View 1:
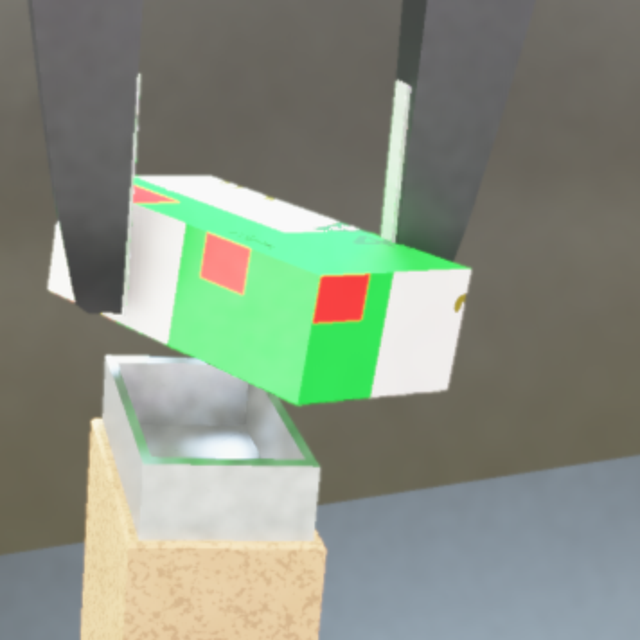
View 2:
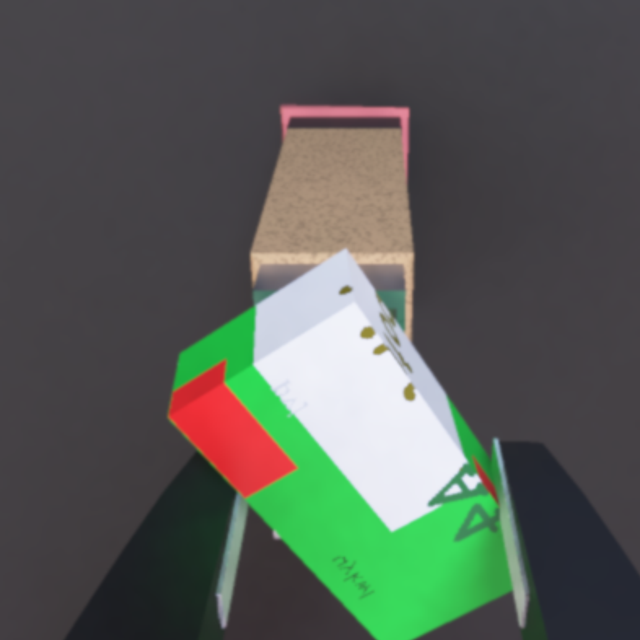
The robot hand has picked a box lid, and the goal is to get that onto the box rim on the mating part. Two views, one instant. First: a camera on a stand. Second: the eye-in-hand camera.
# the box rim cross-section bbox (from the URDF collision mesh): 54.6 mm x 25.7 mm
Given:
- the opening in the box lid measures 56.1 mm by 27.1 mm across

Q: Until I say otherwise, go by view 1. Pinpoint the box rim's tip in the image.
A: (204, 407)
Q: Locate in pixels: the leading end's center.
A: (240, 338)
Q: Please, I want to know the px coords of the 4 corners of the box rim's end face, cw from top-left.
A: (105, 356), (255, 359), (320, 467), (143, 464)
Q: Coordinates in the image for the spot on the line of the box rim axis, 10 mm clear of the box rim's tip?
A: (208, 345)
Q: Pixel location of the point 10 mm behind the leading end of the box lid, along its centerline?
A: (250, 277)
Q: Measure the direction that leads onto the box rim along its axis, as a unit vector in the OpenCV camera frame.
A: [-0.07, 0.95, 0.31]
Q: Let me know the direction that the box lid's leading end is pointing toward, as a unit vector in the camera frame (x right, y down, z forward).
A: [-0.15, 0.94, 0.30]
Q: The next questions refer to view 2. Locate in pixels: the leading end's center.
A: (364, 434)
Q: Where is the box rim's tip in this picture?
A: (333, 426)
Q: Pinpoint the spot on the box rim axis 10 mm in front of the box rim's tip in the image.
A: (331, 458)
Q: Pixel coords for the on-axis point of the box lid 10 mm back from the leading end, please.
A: (368, 468)
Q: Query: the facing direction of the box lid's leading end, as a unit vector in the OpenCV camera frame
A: [-0.09, -0.58, 0.81]
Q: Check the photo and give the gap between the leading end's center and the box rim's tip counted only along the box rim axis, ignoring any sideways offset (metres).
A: 0.0099
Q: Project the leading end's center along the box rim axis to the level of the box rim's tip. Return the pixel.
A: (364, 404)
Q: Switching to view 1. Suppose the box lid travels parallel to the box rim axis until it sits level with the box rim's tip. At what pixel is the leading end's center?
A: (235, 398)
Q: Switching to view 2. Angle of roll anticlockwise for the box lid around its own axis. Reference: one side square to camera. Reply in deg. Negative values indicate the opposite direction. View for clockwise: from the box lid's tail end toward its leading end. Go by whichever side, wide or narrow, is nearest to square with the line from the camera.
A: 26
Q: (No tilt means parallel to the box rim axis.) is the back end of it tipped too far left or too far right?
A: right
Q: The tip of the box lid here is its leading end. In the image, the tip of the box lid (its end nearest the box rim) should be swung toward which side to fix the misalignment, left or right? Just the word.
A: right
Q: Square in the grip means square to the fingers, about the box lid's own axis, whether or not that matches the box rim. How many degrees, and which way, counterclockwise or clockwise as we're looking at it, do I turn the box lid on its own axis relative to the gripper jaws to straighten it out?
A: 32 degrees clockwise
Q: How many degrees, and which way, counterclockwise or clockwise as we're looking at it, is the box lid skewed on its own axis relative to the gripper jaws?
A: 32 degrees counterclockwise
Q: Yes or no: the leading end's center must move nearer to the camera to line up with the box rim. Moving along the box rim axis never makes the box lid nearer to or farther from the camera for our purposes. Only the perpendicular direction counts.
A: No
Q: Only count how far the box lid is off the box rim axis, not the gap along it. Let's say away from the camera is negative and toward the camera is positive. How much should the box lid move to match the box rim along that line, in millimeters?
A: -5.3 mm
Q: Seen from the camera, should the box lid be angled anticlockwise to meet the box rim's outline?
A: No
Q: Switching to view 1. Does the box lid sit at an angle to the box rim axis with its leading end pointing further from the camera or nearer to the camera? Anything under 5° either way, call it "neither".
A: neither
